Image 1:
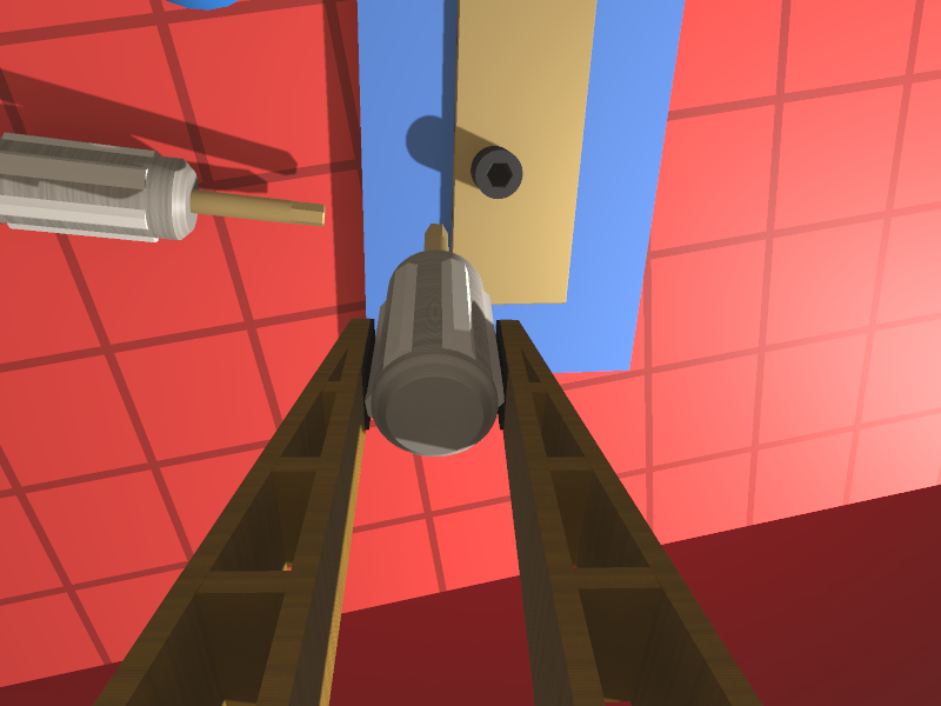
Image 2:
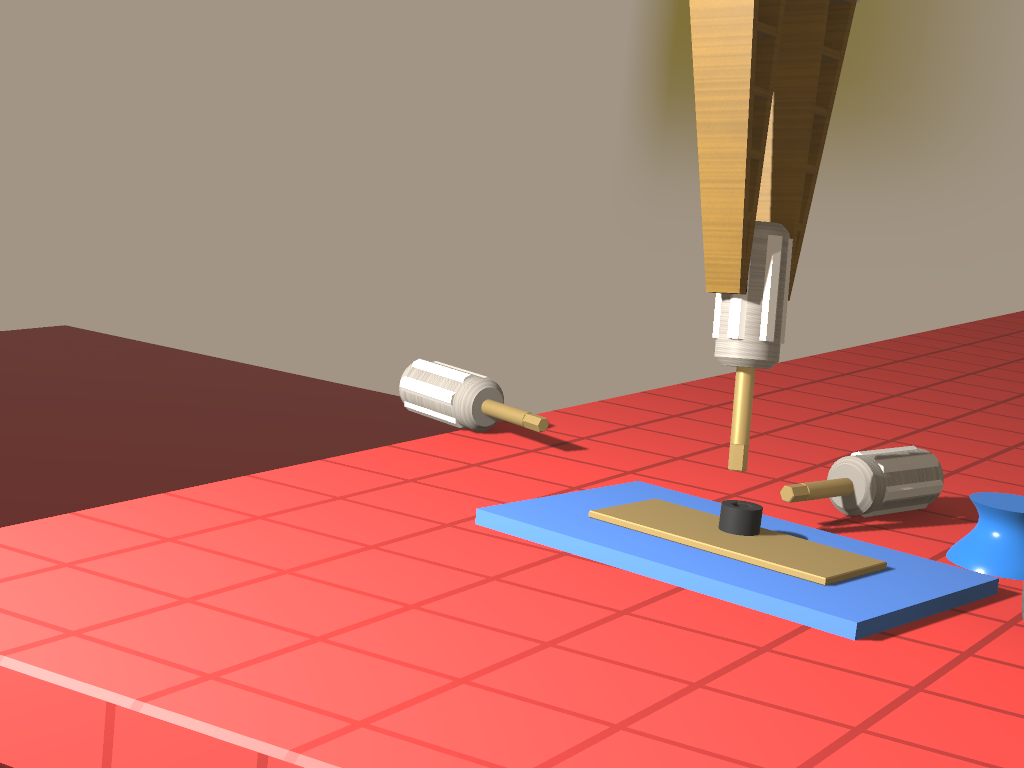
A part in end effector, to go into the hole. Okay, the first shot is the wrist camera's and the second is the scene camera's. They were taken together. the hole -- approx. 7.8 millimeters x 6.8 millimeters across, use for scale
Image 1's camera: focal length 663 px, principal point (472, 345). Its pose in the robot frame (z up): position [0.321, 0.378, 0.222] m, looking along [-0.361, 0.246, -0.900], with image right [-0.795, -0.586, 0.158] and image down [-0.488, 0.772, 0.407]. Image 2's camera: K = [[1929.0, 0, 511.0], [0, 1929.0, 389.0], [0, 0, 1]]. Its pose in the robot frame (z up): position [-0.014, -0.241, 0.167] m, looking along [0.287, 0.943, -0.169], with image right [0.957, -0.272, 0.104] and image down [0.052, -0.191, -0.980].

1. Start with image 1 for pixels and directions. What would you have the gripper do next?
Swing the part's back end 7 degrees right and 7 degrees up in the image, pivoting on its tip. Shift the part 21 mm right and 16 mm up in the image. Then slide it straight in.
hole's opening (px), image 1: (499, 174)
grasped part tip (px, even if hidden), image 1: (436, 232)
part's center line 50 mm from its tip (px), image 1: (435, 309)
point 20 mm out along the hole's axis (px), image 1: (513, 187)
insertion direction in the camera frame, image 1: [-0.16, -0.41, 0.90]
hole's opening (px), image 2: (742, 505)
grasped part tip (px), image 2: (737, 470)
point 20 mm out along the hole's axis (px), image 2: (749, 450)
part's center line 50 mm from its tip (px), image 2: (748, 336)
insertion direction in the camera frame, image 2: [-0.10, 0.98, 0.17]
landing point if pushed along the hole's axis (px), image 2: (734, 489)
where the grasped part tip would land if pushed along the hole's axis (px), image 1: (433, 227)
